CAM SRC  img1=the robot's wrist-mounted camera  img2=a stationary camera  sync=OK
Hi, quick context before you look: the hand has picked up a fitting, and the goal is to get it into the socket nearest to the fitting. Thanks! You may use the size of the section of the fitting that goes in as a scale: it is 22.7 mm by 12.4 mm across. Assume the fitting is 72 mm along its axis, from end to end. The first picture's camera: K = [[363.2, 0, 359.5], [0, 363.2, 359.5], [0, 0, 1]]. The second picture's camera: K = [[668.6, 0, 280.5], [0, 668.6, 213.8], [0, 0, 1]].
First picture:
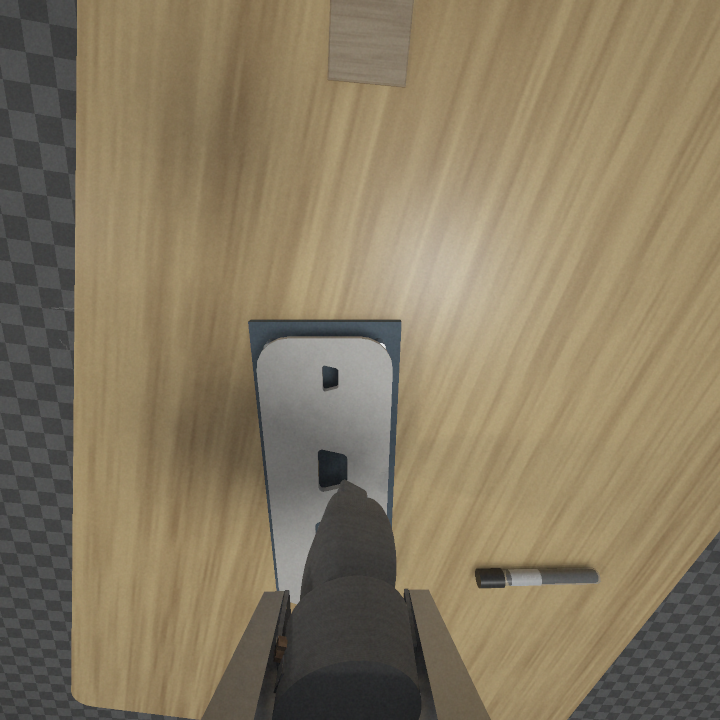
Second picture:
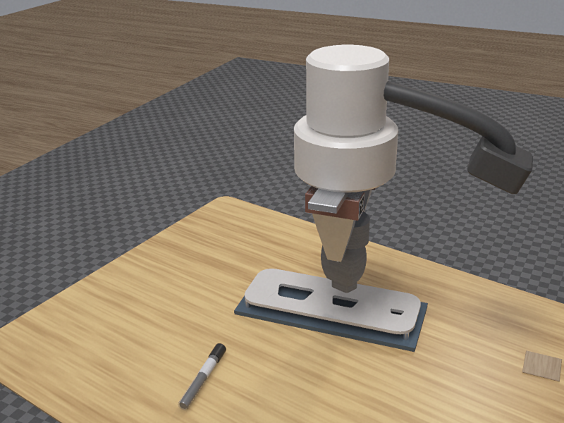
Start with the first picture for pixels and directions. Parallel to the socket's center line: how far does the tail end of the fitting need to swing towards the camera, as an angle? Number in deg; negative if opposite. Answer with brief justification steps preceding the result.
Tip at [347, 502]
50 mm back along its center line: [346, 624]
If it were straight, that would be at [346, 624]
The difference has a component of 0.0 px towards the camera
At about 2.3 px/mm, that's 0.0 / 2.3 = 0.0 mm
Its tail end leans asin(0.0 / 50) = 0° that way
Answer: 0
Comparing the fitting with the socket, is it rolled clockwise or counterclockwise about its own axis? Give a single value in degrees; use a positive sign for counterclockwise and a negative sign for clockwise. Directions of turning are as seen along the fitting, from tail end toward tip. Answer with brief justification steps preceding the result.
Across its tip, its midline runs from [334, 498] to [360, 505]
Matched to the socket, that would run from [333, 502] to [361, 502]
So it's rolled about 19° clockwise
Answer: -19
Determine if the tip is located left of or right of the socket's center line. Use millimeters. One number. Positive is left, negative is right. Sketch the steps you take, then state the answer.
Tip at [347, 502], socket at [332, 471]
Gap along the axis ≈ 21.2 mm
Pushed straight in, it lands at [347, 470]
Its miss has a component of 15.1 px right
Scale that way ≈ 2.09 px/mm
Offset = 15.1 / 2.09 = 7.2 mm
Answer: -7.2
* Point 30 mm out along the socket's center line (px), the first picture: [329, 518]
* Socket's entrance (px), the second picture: [344, 301]
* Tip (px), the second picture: [342, 287]
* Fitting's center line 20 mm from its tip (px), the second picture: [343, 268]
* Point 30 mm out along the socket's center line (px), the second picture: [344, 274]
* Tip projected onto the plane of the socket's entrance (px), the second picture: [342, 306]
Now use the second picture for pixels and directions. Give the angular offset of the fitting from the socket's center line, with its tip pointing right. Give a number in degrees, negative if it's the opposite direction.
0
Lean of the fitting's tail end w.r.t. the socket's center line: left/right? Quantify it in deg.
0°
